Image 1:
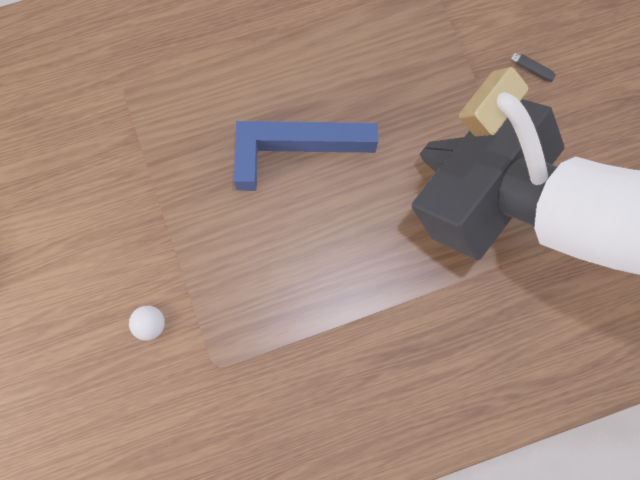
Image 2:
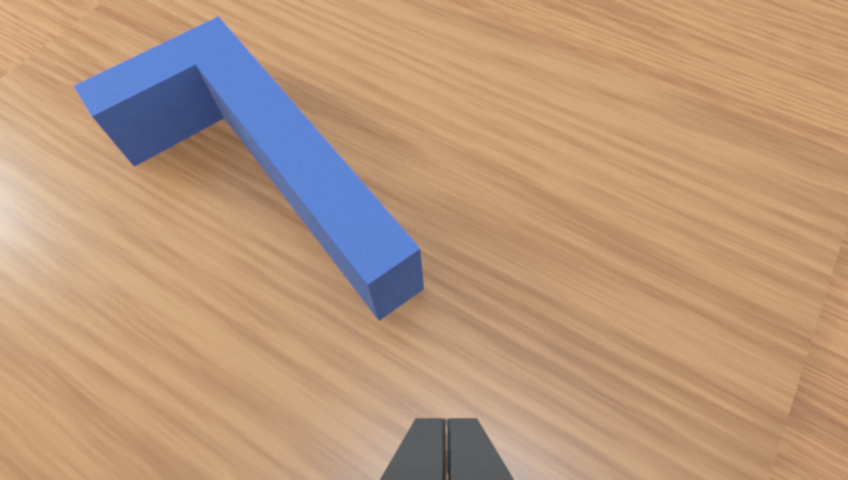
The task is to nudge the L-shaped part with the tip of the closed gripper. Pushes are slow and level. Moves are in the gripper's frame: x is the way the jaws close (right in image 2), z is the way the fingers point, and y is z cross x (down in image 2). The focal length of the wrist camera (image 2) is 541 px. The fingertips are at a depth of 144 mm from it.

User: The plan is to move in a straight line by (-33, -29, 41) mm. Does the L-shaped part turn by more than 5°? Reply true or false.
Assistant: false

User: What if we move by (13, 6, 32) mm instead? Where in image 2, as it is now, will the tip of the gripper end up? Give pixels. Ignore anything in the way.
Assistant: (487, 374)

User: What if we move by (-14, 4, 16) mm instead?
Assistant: (398, 403)

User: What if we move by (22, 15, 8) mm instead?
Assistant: (522, 453)
